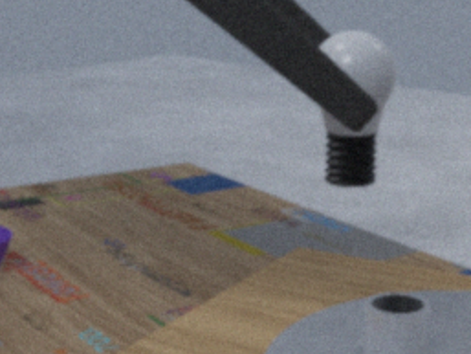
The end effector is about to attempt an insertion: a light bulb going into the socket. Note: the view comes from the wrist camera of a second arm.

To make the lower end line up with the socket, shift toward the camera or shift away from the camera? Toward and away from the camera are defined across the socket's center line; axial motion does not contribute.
Away
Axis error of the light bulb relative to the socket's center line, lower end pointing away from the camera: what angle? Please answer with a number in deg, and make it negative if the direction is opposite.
0.2
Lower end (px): (350, 181)
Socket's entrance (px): (397, 304)
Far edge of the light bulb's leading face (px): (351, 175)
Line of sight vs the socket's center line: 69.0°
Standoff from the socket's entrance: 37.1 mm
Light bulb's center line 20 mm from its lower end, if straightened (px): (352, 107)
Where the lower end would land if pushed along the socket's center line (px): (345, 311)
